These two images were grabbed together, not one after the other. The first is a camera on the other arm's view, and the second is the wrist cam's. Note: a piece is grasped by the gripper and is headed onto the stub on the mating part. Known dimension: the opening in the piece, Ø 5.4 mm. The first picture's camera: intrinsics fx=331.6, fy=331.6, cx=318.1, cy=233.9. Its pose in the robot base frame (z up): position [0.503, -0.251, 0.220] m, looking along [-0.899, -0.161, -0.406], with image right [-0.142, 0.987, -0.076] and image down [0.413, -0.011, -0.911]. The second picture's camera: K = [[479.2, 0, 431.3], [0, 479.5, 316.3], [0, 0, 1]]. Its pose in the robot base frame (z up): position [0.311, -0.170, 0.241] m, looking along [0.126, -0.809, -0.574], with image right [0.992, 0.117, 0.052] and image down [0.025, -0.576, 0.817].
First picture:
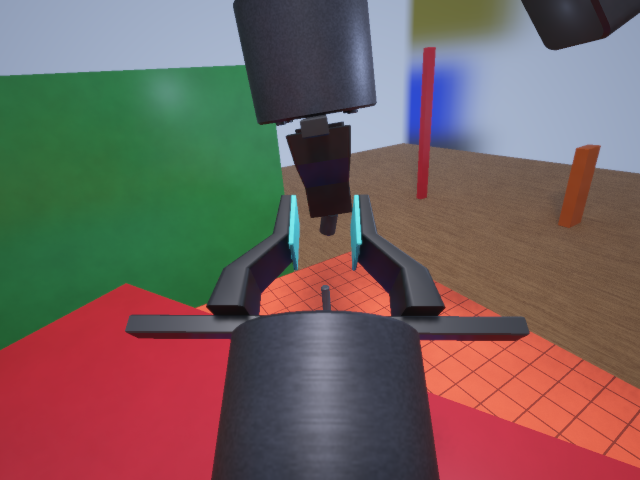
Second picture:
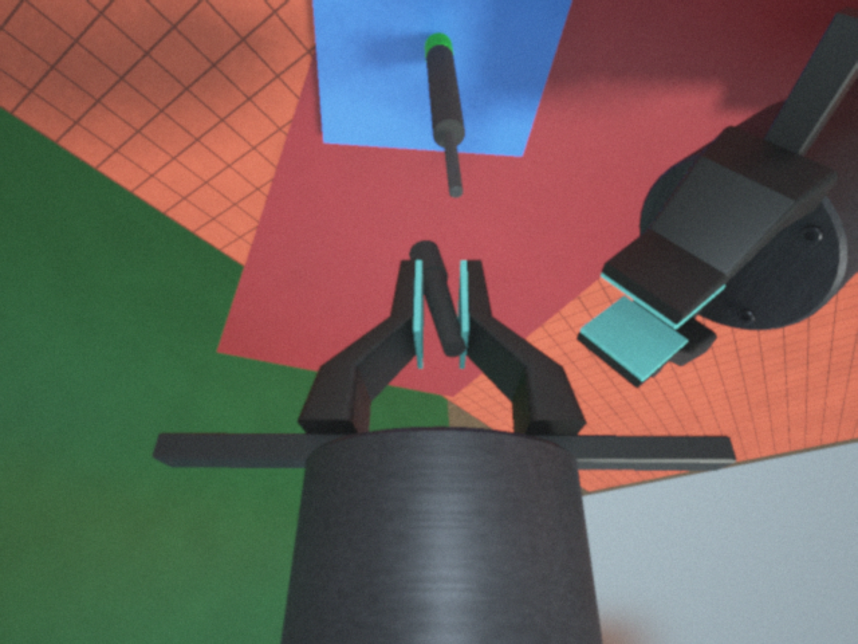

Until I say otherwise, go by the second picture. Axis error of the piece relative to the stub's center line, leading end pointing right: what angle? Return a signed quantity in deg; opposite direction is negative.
-9

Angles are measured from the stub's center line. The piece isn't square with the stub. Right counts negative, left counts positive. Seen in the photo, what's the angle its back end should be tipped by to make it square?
9°

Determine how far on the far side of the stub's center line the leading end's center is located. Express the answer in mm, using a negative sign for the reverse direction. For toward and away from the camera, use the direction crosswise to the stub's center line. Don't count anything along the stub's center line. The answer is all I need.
-4

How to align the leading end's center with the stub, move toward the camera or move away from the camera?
away

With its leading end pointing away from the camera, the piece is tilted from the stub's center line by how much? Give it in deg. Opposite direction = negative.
11

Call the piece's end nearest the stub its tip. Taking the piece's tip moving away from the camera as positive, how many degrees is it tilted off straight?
11°
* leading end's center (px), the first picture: (327, 231)
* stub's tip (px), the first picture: (325, 286)
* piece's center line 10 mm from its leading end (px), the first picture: (329, 217)
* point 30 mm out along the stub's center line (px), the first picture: (321, 240)
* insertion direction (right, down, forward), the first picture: [0.08, 0.91, 0.41]
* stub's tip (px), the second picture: (456, 193)
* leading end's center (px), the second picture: (423, 252)
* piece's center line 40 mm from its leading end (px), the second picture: (454, 346)
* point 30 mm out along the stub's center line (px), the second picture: (464, 258)
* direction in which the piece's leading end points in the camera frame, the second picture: [-0.20, -0.68, 0.71]
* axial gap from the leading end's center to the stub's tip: 30 mm
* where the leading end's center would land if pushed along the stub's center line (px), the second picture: (420, 187)
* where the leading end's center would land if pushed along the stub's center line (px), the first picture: (330, 275)

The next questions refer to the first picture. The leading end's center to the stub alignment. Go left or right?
left

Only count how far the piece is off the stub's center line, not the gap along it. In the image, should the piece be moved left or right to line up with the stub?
Left
